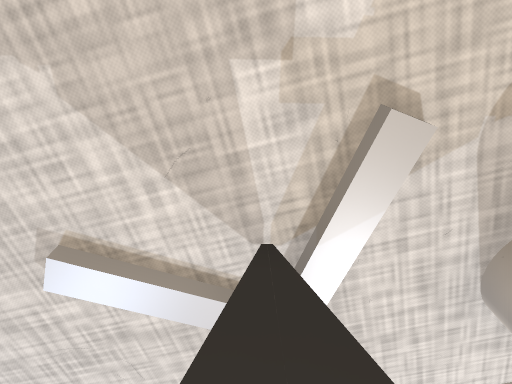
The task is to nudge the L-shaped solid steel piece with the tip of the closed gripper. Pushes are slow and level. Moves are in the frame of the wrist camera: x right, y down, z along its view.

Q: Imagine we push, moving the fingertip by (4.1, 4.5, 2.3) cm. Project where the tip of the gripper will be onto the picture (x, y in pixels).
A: (334, 321)

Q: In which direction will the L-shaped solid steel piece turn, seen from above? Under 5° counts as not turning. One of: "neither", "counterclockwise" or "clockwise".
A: clockwise
